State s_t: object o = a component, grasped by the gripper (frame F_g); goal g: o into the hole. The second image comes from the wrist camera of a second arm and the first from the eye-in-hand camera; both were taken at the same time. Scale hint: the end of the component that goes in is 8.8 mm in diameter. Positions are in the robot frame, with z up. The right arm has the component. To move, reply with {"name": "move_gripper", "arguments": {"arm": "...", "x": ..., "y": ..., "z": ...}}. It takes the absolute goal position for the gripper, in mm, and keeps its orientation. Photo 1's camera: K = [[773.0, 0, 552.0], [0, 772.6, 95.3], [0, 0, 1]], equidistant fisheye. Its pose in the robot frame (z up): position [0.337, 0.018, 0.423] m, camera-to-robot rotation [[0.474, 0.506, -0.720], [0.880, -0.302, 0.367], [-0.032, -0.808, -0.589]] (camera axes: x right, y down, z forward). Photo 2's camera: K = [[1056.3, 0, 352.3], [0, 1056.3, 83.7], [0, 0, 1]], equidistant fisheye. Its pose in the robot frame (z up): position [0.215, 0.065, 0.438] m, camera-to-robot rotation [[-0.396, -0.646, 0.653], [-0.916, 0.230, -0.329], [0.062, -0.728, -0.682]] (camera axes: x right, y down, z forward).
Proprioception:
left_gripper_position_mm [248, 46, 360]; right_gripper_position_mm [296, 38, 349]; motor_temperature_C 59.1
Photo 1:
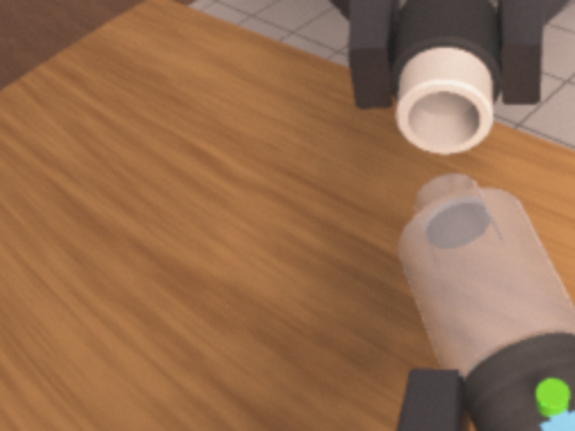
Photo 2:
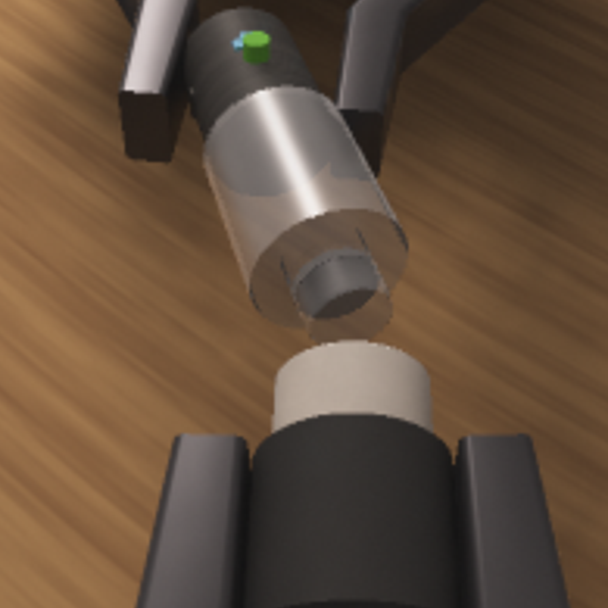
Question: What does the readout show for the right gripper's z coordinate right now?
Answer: 349 mm
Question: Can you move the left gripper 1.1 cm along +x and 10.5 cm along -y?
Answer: {"name": "move_gripper", "arguments": {"arm": "left", "x": 259, "y": -59, "z": 360}}
